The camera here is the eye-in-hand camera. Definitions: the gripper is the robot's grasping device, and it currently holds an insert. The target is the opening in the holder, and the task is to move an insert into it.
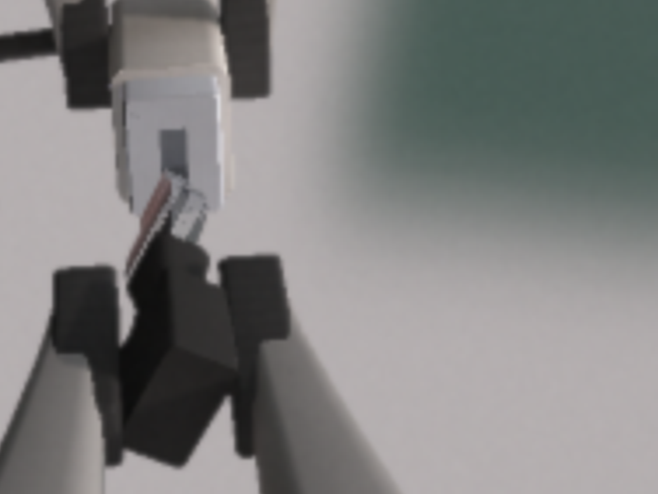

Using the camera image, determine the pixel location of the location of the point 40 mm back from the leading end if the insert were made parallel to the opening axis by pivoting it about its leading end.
[175, 381]

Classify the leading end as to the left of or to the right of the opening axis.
left

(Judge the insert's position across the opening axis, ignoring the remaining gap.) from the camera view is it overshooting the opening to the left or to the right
to the left

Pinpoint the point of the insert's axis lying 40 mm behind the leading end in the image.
[175, 381]

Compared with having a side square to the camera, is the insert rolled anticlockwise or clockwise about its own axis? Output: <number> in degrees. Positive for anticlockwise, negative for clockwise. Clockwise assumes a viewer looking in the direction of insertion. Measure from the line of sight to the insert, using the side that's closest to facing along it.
-29

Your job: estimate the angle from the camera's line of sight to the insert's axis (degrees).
27 deg

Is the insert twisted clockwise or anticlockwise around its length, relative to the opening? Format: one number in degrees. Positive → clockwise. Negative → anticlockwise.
+29

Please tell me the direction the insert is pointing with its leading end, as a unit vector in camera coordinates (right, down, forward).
[-0.03, -0.53, 0.85]

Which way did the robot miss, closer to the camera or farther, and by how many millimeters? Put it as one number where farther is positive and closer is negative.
-1.8 mm

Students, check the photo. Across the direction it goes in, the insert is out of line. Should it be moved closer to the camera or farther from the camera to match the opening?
Farther

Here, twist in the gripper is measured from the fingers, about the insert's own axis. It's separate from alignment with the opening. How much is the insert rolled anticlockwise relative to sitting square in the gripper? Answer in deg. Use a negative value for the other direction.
-29

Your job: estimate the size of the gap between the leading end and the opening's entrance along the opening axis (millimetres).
11.3 mm

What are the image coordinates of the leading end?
[162, 187]

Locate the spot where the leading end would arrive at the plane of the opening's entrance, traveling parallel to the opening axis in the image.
[159, 145]

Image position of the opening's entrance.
[174, 157]
